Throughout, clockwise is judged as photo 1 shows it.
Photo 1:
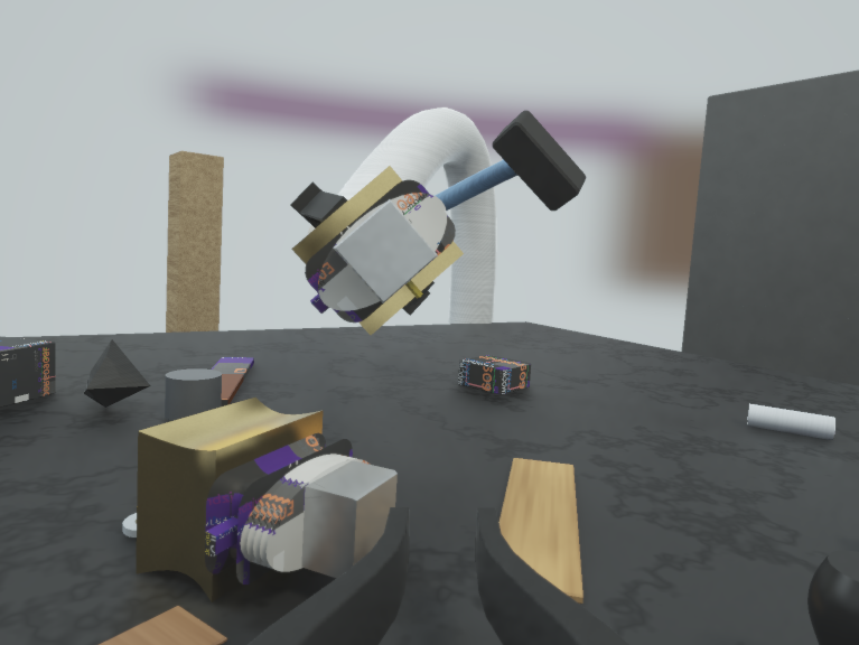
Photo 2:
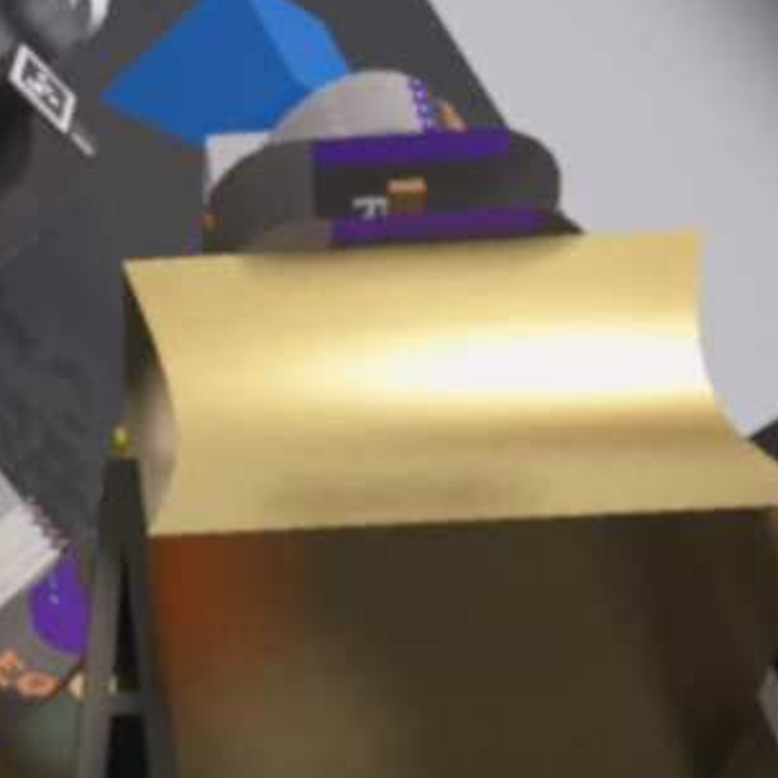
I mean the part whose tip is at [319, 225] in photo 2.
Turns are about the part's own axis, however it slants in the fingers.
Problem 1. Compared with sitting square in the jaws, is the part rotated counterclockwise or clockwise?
Clockwise
